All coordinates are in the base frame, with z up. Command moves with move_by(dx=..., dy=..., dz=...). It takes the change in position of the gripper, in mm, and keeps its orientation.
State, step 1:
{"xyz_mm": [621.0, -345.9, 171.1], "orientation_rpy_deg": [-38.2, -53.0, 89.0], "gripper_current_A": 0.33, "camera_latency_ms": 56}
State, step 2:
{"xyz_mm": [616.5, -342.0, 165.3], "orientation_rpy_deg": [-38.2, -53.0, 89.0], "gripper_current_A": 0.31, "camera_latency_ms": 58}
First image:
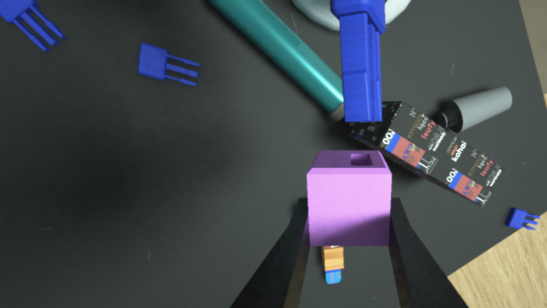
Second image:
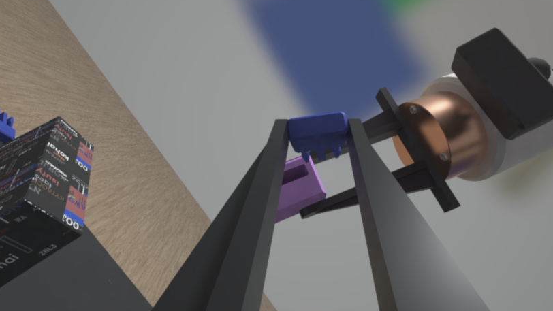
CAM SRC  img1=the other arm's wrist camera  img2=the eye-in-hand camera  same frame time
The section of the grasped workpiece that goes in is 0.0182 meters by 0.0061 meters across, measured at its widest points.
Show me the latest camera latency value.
58 ms
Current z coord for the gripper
165.3 mm
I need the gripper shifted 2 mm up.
move_by(dx=0.0, dy=0.0, dz=2.0)
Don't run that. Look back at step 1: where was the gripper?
[621.0, -345.9, 171.1]
